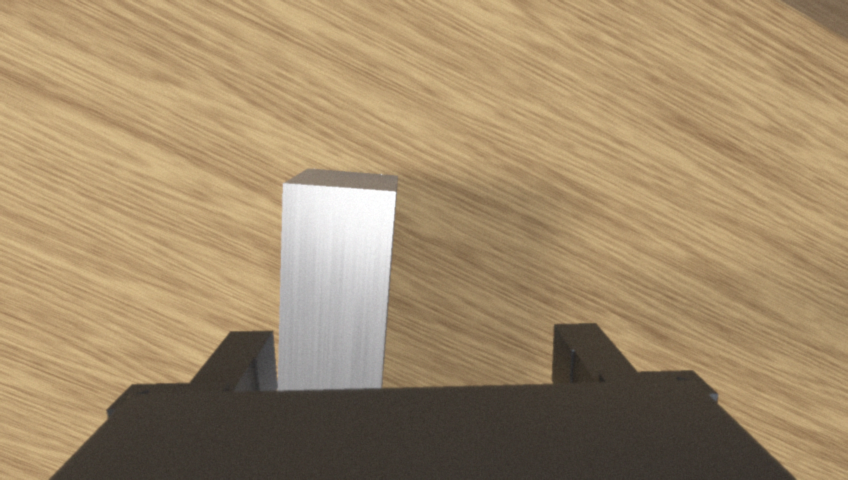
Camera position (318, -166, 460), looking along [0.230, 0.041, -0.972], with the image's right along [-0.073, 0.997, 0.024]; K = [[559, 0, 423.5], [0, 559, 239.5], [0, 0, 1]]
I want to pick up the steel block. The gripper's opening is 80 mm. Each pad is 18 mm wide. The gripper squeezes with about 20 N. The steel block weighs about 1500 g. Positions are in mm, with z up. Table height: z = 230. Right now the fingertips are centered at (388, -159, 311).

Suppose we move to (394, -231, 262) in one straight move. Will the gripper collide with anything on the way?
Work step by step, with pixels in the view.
Path of the gripper's tip: (414, 355) to (219, 304)
Height above the table: 81 mm to 32 mm
After 63 mm, a finger hits the steel block at (380, 320).
Answer: Yes
